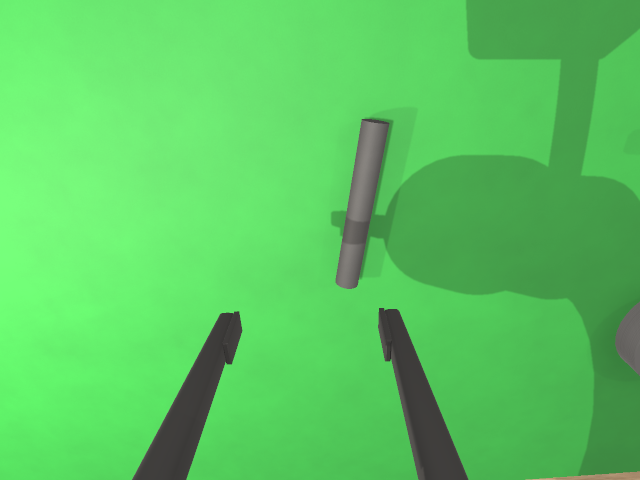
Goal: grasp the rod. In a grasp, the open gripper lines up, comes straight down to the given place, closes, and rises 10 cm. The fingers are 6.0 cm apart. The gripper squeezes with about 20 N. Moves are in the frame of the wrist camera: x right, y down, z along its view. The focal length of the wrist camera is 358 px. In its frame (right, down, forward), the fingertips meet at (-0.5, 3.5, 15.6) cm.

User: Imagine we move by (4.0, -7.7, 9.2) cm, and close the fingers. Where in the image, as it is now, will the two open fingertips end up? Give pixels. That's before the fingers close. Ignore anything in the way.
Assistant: (327, 180) and (413, 177)

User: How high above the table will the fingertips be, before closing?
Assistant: 2.4 cm

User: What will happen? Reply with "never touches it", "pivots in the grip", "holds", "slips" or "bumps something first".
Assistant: never touches it
